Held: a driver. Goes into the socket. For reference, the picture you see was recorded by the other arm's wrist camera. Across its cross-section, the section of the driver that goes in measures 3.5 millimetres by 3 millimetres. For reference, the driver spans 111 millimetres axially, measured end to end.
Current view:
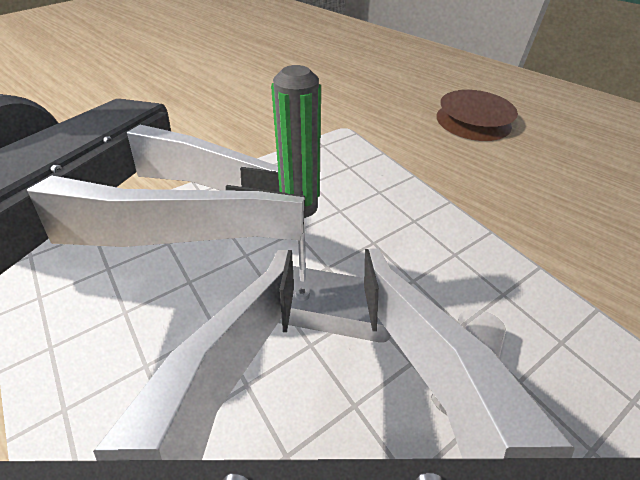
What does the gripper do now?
Turn the driver 2° clockwise, as seen from its back end. Shift the driver 0.5 mm left and 1.3 mm to the near side. Then push it straight in.

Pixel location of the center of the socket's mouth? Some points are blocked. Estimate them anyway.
x=302, y=290

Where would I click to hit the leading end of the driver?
x=302, y=279

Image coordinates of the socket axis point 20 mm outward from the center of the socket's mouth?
x=301, y=268

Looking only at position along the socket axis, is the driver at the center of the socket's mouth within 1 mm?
no

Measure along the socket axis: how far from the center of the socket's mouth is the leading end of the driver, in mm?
9.0 mm

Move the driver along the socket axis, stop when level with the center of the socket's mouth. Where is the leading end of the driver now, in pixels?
x=303, y=288
